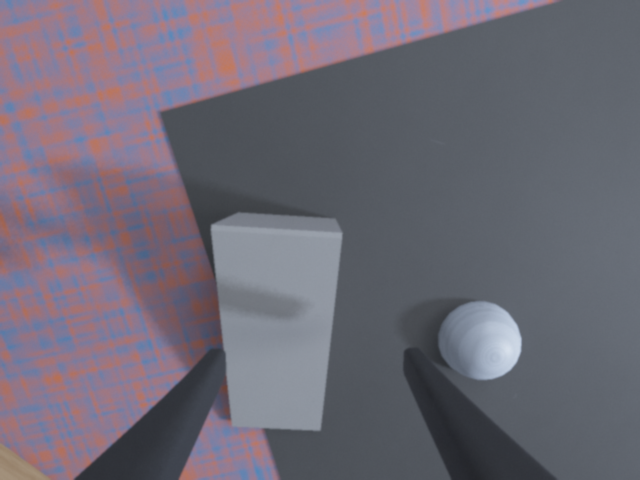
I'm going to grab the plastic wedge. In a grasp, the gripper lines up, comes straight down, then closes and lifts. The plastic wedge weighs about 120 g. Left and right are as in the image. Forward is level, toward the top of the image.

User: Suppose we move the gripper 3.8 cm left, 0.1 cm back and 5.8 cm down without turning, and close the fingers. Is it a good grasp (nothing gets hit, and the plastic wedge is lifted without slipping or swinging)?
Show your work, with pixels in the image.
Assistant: Open fingertips: (180, 306) and (302, 306)
Their height above the table: -0.5 cm
Way in: a finger hits the plastic wedge at (307, 324).
Answer: No.

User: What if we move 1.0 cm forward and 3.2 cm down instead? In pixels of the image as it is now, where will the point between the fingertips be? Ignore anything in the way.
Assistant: (314, 301)

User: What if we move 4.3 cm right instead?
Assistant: (434, 360)

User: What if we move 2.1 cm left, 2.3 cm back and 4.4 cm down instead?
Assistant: (273, 357)

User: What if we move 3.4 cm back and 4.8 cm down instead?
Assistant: (315, 374)
